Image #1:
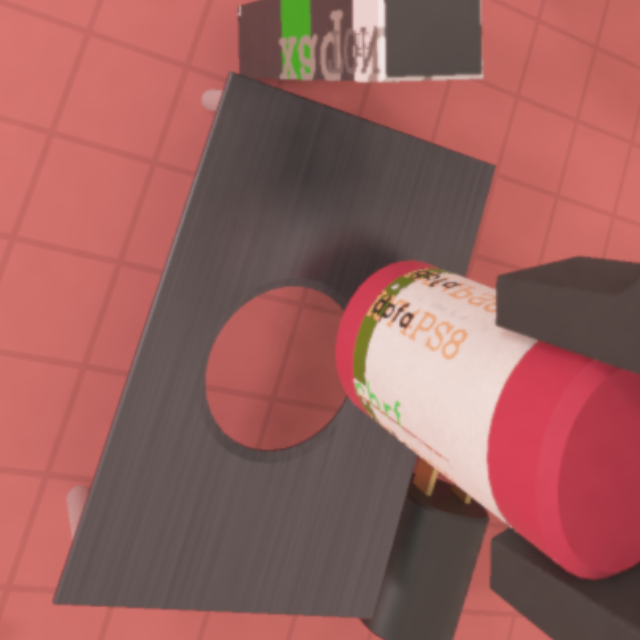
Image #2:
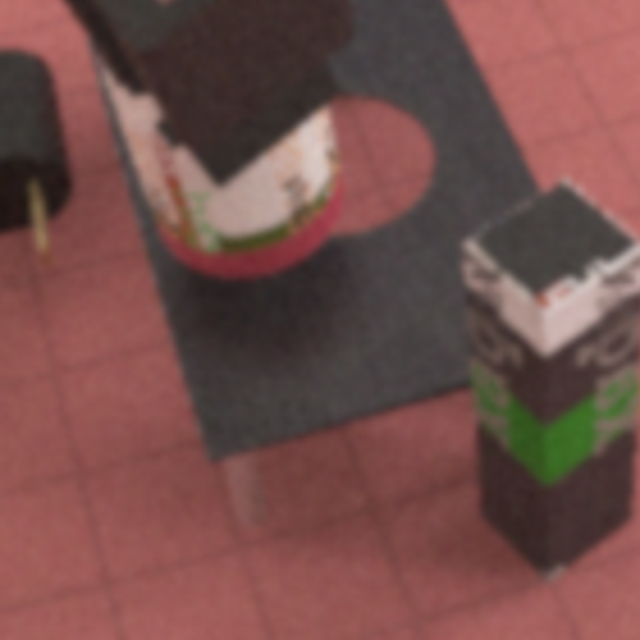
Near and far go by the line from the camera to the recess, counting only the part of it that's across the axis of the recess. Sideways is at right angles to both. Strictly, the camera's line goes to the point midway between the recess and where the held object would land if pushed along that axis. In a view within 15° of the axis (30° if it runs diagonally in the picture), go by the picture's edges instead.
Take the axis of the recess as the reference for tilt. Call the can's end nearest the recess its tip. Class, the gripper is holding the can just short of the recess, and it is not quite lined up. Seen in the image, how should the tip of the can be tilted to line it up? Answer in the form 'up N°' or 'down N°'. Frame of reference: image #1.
up 3.3°
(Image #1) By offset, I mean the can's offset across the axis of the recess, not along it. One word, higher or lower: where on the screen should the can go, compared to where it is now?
lower
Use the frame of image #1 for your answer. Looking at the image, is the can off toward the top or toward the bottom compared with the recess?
It's off toward the top of the image.
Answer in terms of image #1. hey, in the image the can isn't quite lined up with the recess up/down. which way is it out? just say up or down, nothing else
up
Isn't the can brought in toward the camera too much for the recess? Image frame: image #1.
No
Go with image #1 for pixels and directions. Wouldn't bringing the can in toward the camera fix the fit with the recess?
Yes
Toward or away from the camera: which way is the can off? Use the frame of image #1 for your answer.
Away from the camera
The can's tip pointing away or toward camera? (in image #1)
toward
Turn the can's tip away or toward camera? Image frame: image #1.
away
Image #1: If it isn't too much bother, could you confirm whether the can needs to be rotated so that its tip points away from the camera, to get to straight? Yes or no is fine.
Yes
